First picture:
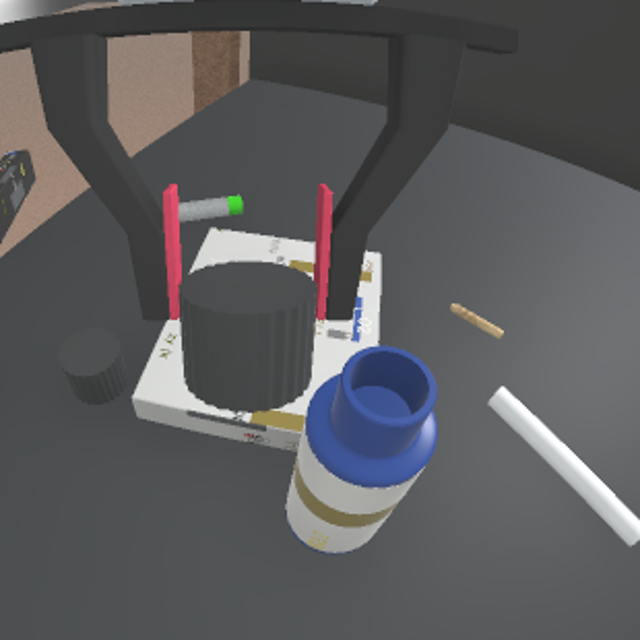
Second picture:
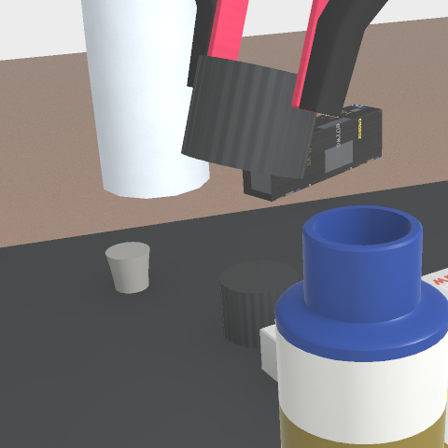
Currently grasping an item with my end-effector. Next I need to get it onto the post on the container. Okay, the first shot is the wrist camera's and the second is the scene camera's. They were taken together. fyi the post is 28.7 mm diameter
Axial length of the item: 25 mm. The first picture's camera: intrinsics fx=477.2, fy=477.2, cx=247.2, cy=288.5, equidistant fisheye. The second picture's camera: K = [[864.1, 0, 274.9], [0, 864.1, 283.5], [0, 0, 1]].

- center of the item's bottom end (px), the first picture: [247, 374]
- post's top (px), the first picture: [390, 383]
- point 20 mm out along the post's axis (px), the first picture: [408, 336]
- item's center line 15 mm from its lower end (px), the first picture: [247, 323]
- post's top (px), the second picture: [362, 225]
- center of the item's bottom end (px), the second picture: [242, 165]
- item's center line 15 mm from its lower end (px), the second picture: [253, 109]
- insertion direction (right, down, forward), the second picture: [0.04, 0.90, 0.43]
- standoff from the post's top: 7 mm
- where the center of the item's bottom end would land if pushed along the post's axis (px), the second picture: [243, 191]
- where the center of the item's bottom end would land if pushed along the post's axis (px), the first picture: [247, 389]
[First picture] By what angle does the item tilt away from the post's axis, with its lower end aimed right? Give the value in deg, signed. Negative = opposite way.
6
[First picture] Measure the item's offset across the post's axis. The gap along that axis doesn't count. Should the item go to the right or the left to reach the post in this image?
The right
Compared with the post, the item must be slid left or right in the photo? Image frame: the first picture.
Right
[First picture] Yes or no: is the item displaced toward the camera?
Yes
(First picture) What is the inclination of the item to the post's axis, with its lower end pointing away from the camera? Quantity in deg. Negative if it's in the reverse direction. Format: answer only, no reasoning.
-19
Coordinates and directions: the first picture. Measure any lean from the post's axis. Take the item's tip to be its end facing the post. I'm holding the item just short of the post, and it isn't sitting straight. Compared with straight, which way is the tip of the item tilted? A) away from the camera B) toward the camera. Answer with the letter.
B
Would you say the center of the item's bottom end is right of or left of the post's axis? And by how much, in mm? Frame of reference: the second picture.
30 mm left
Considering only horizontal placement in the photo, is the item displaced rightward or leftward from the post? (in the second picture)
It's displaced leftward.
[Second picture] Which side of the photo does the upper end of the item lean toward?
The right.
